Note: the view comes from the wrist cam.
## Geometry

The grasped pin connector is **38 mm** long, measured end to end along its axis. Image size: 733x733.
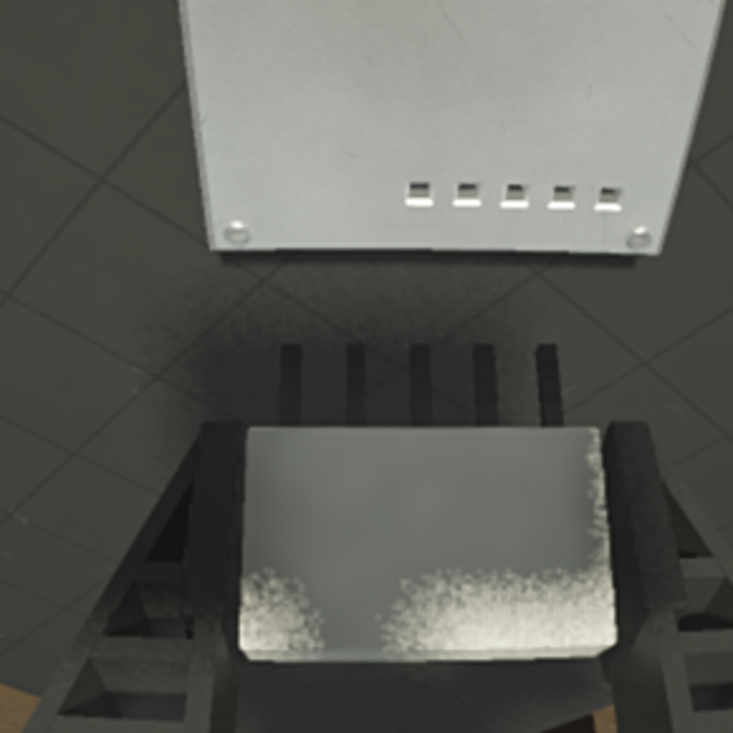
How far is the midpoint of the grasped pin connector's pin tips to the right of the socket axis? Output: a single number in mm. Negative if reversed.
-16.6

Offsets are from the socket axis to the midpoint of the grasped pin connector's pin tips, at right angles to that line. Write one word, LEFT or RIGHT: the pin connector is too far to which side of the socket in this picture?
LEFT

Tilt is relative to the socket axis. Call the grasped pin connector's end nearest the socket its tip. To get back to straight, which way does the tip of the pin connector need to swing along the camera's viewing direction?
Away from the camera

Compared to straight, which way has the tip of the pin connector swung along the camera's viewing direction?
Toward the camera

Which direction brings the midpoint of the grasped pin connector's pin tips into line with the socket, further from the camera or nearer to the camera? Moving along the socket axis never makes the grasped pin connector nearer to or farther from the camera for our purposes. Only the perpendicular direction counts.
Further

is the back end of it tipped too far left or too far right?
left

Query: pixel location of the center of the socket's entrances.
(516,195)

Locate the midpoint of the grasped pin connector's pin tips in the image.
(419,347)

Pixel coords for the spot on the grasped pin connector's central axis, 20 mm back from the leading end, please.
(424,501)

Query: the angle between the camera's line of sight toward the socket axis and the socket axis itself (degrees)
38 deg

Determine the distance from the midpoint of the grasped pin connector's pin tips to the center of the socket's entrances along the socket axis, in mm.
42.8 mm

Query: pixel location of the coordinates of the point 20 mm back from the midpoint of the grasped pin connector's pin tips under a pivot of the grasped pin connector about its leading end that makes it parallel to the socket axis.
(427,477)

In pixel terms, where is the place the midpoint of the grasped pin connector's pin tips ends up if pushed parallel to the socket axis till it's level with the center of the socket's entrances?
(406,152)

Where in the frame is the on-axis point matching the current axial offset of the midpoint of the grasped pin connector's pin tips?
(554,390)

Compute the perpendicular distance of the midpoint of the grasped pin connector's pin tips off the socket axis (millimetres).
20.2 mm

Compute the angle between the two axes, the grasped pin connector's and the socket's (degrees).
17 deg
